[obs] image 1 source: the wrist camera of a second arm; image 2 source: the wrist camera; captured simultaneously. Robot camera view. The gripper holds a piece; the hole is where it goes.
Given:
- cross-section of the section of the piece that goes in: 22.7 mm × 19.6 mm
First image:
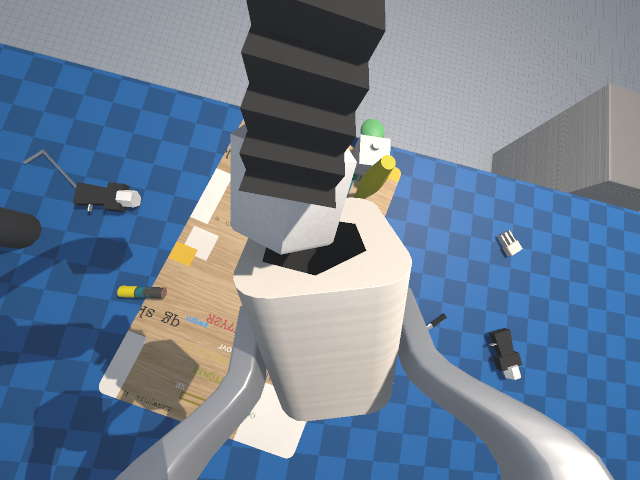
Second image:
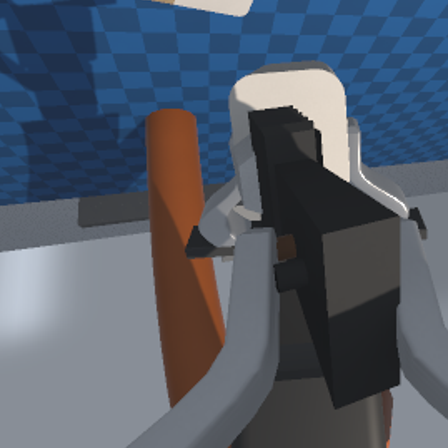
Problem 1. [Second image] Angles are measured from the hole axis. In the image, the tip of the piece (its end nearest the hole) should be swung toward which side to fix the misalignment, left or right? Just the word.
right
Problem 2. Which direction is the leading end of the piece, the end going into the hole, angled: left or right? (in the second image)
left
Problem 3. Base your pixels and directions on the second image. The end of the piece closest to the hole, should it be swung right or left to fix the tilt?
It should be swung right.
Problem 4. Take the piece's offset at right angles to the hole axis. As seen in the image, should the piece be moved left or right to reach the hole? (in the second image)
Right
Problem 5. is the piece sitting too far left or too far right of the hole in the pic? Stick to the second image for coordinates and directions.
too far left
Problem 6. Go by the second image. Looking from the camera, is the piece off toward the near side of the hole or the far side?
Far side
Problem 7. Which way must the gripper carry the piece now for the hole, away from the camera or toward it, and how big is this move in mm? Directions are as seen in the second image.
Toward the camera, 2.0 mm.
